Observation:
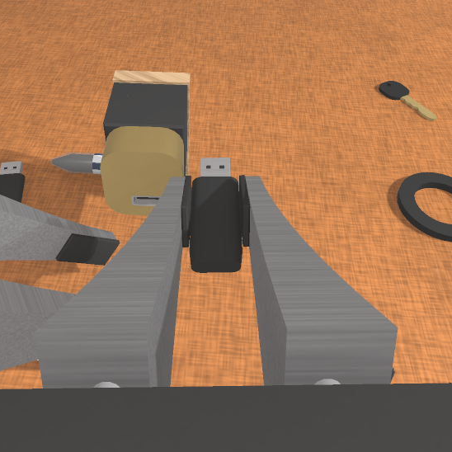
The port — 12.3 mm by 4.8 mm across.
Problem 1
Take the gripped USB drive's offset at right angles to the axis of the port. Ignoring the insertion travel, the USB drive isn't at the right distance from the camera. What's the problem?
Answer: It's too close to the camera.
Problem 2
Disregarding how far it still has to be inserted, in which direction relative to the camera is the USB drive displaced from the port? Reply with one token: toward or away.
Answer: toward
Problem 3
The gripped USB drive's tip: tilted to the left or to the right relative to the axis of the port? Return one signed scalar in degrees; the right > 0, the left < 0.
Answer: 0
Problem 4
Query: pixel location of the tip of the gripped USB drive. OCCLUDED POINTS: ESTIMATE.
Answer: [215, 161]
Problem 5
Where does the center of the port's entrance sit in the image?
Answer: [147, 200]
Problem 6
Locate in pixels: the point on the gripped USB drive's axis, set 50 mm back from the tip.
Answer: [216, 264]
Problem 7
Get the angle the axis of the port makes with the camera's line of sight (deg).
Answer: 48°
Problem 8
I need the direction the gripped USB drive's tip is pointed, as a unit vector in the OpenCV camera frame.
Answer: [-0.01, -0.67, 0.74]
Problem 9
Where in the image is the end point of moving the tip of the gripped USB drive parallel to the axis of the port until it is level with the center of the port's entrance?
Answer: [215, 161]
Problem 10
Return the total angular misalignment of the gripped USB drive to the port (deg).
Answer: 0°
